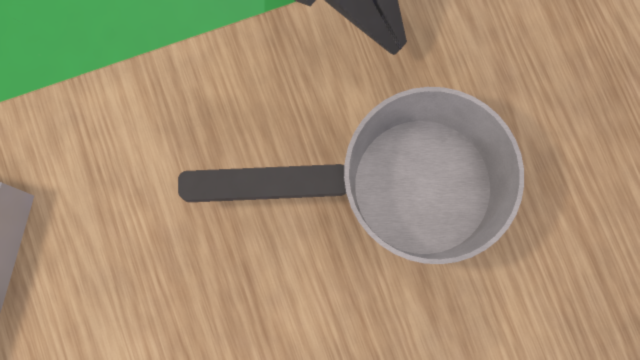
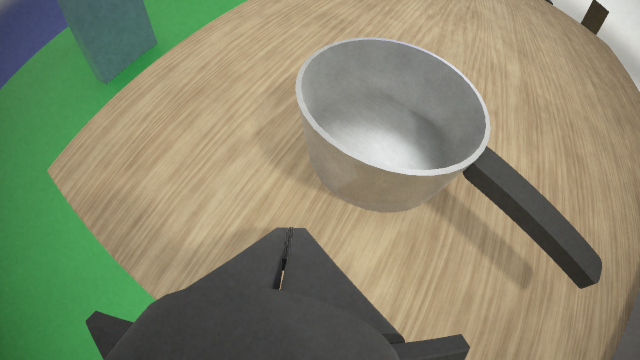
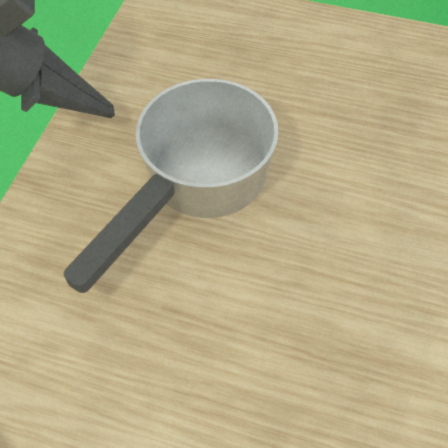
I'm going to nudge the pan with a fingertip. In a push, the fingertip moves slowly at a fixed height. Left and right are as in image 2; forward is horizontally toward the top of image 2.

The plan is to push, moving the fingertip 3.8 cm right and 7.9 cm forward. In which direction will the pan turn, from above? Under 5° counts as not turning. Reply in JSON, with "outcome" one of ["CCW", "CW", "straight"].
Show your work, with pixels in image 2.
The push goes from (291, 232) to (353, 122).
In image 2, it goes mostly up.
The center of mass is at (395, 133). Projected to the push's height, it's at (399, 123).
The push's line passes left of the center of mass.
Pushing up, left of the center of mass, turns it clockwise.
Answer: {"outcome": "CW"}

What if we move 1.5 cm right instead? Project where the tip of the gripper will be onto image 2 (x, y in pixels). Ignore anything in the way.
(319, 232)

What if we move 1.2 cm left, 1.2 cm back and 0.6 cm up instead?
(265, 249)

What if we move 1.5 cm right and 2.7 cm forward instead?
(319, 188)

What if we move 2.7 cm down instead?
(293, 247)

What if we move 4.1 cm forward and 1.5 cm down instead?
(295, 180)
